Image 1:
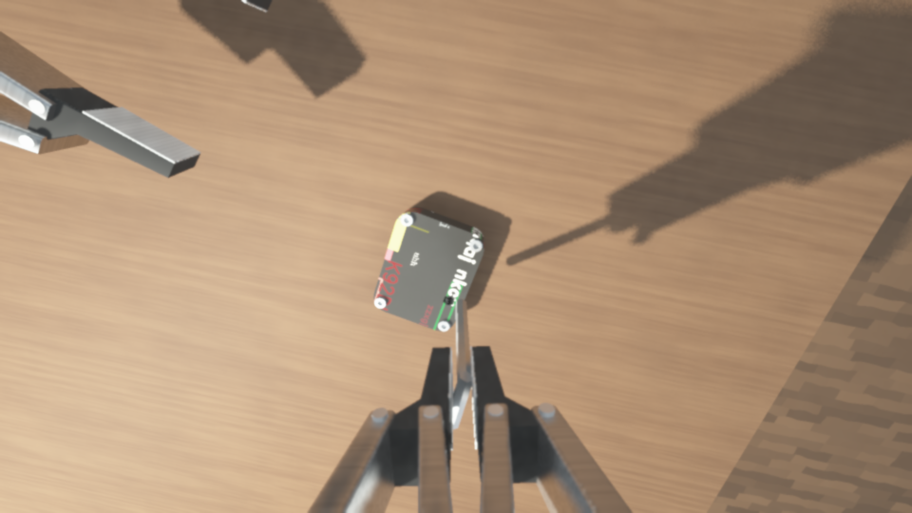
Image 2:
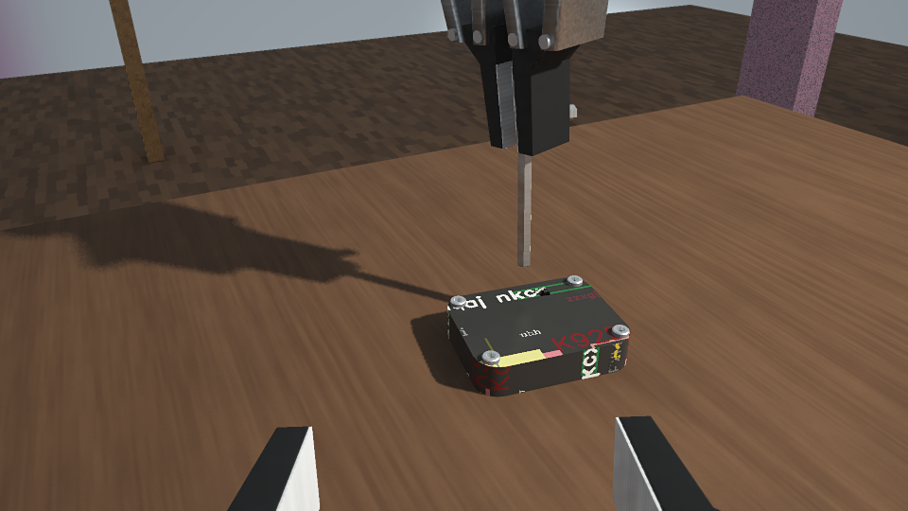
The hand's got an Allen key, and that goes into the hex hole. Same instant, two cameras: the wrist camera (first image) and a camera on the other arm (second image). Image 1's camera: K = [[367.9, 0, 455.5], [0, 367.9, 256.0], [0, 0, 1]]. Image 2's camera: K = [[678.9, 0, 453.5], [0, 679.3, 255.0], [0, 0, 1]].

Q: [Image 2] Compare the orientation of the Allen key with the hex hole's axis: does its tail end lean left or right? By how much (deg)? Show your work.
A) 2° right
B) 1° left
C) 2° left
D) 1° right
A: Tip at (523, 264)
30 mm back along its center line: (524, 196)
If it were straight, that would be at (526, 199)
The difference has a component of 2.4 px left
At about 2.48 px/mm, that's 2.4 / 2.48 = 1.0 mm
Its tail end leans asin(1.0 / 30) = 2° that way, so its tip points right
=> C
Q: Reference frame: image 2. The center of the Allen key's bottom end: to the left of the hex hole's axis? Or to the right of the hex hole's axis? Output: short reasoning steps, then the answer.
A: Tip at (523, 264), hex hole at (543, 292)
Gap along the axis ≈ 11.6 mm
Pushed straight in, it lands at (522, 287)
Its miss has a component of 20.5 px left
Scale that way ≈ 2.34 px/mm
Offset = 20.5 / 2.34 = 8.8 mm
=> Left
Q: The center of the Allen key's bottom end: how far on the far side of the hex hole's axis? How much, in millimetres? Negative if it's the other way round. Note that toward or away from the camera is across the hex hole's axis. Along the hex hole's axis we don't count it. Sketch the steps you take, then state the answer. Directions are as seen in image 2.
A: Image 2: tip at (523, 264), hex hole at (543, 292)
Image 1: tip at (460, 303), hex hole at (448, 300)
Let g be the gap along the axis, d the offset away from image 2's camera, and s the offset to the right in image 2
s ≈ -8.8 mm
In image 2 it looks 11.0 mm out along the axis: 0.85 g + 0.53 d + 0.01 s = 11.0
In image 1 it looks 6.7 mm across the axis (right is positive): 0.85 d - 0.53 s = 6.7
Solving: g = 11.6 mm, d = 2.4 mm
=> 2.4
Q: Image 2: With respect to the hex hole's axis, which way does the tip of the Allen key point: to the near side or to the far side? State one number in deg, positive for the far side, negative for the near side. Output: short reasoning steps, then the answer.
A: Tip at (523, 264)
30 mm back along its center line: (524, 196)
If it were straight, that would be at (526, 199)
The difference has a component of 3.3 px to the far side
At about 1.01 px/mm, that's 3.3 / 1.01 = 3.3 mm
Its tail end leans asin(3.3 / 30) = 6° that way, so its tip points to the near side
=> -6
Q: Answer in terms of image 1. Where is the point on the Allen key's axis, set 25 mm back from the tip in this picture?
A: (462, 328)
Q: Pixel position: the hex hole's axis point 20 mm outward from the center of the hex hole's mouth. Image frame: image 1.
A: (444, 317)
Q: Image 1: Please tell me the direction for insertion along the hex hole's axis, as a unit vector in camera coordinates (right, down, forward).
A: [0.09, -0.33, 0.94]
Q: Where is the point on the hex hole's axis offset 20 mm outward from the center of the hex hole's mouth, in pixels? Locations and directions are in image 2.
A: (545, 250)
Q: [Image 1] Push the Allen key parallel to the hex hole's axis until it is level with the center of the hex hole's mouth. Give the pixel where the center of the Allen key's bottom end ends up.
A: (462, 294)
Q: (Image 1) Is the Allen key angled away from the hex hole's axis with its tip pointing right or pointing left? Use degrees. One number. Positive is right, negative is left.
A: -6
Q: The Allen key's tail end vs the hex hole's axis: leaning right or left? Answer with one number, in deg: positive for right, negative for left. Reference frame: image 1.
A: 6
